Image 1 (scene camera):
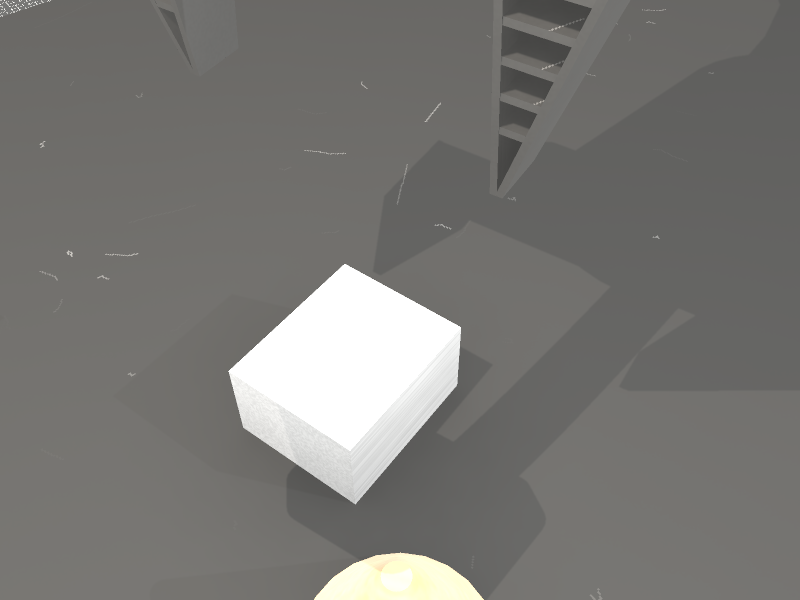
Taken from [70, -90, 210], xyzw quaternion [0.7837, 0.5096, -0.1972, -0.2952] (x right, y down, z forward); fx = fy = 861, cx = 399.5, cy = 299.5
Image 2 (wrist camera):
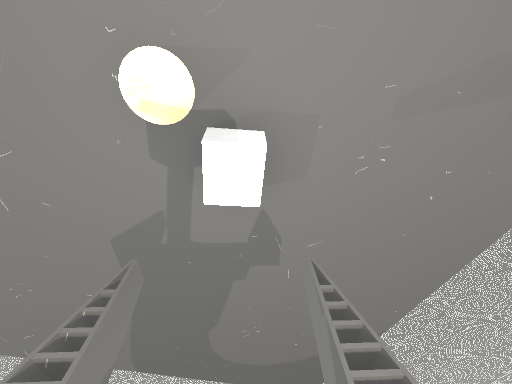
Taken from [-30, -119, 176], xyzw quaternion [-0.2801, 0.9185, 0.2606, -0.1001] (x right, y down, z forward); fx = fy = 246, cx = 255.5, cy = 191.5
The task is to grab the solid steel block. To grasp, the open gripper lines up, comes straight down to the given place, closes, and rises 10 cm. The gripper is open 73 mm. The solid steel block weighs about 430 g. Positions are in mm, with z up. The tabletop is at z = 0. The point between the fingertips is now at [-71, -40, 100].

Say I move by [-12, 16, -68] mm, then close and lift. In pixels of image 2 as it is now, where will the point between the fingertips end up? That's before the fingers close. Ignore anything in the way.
[233, 212]

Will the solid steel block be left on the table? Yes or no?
Yes

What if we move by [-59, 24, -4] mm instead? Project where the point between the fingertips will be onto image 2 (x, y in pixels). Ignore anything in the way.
[290, 322]

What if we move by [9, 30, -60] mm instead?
[196, 219]
